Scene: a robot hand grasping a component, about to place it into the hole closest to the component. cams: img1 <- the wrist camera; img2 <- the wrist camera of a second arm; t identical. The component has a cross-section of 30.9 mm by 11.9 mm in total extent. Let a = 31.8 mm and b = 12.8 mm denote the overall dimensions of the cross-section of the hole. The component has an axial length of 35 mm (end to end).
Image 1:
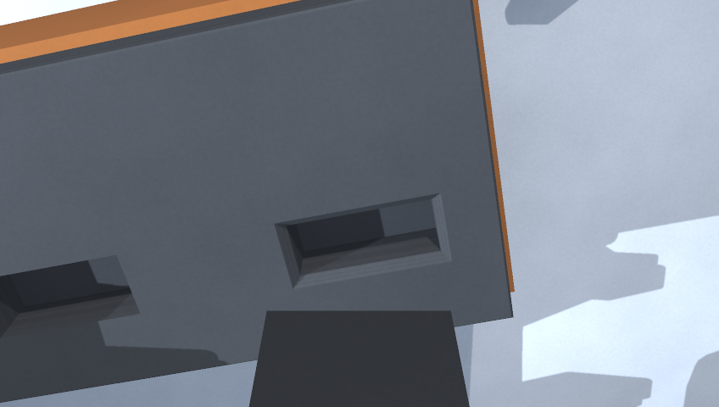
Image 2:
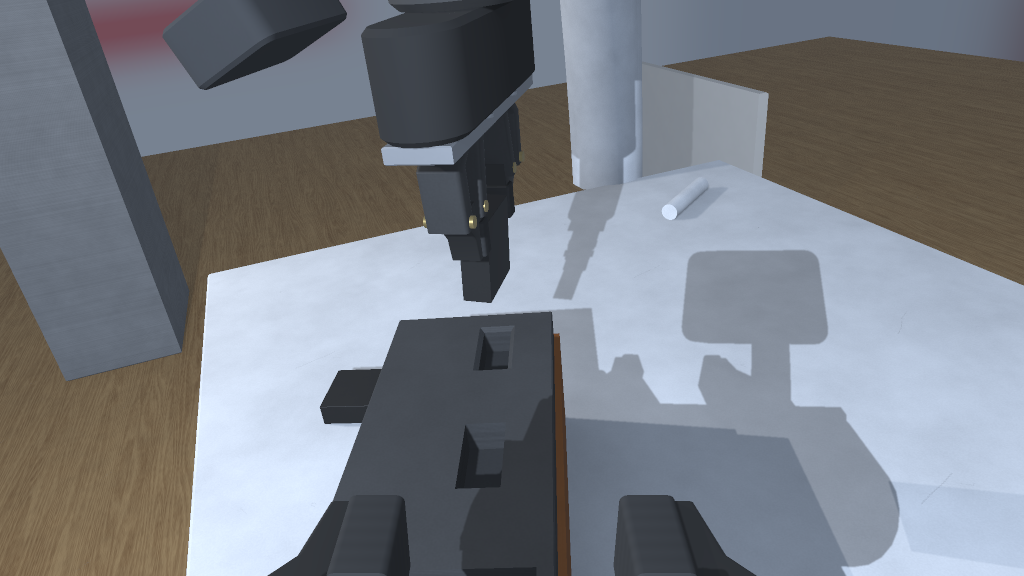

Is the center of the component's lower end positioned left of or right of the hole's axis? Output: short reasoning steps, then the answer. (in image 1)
Leading end at [358, 337], hole at [364, 242]
Gap along the axis ≈ 32.8 mm
Pushed straight in, it lands at [358, 245]
Its miss has a component of 5.5 px left
Scale that way ≈ 4.64 px/mm
Offset = 5.5 / 4.64 = 1.2 mm
Answer: left
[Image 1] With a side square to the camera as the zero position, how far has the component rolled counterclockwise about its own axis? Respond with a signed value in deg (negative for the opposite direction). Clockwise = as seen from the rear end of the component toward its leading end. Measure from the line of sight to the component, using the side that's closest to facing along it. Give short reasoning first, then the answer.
Across its leading end, its midline runs from [269, 338] to [448, 337]
Square to the camera, that would run from [269, 338] to [448, 337]
So it's rolled about 0°
Answer: 0
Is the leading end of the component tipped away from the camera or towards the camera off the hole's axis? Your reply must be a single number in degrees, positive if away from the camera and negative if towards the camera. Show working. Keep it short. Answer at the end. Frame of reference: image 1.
If it were straight, the component would be seen about 37° from end-on
It's seen about 40° from end-on
Its rear end leans 40 - 37 = 3° away from the camera, so its leading end points towards the camera
Answer: -3
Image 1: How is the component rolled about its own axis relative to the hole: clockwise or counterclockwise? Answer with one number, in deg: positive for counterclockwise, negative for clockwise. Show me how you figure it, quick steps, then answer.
Across its leading end, its midline runs from [269, 338] to [448, 337]
Matched to the hole, that would run from [272, 351] to [447, 323]
So it's rolled about 12° clockwise
Answer: -12
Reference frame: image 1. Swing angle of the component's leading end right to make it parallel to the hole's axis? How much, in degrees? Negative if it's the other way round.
0
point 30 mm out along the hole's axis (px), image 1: [365, 324]
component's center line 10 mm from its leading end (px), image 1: [359, 378]
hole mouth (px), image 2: [494, 346]
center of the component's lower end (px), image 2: [487, 284]
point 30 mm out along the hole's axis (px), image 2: [487, 288]
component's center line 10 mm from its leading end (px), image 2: [486, 263]
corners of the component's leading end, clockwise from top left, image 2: [484, 267], [510, 269], [491, 303], [463, 300]
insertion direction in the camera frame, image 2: [0.09, 0.88, 0.47]
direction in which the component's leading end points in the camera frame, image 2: [0.04, 0.88, 0.48]
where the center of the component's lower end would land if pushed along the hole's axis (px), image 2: [495, 348]
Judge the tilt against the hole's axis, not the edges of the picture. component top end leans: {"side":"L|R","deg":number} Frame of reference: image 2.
{"side":"R","deg":3}
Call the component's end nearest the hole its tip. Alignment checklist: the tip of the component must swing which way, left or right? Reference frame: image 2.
right
